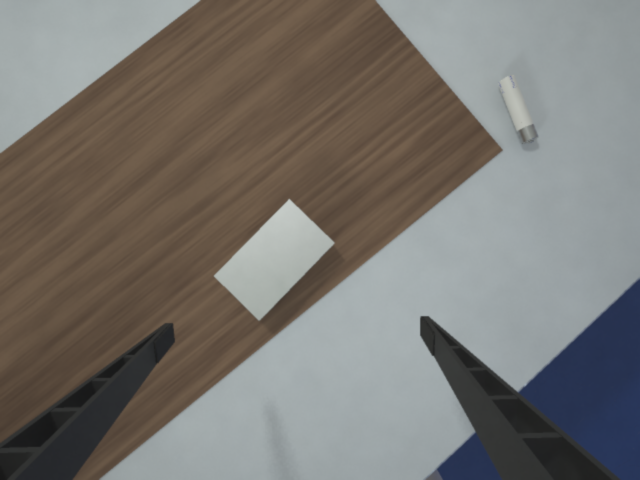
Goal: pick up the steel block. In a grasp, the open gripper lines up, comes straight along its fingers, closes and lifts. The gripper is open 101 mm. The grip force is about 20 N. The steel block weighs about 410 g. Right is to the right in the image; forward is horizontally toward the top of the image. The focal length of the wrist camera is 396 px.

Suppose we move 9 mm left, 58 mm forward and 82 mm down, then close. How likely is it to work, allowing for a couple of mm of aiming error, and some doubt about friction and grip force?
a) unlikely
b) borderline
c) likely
a
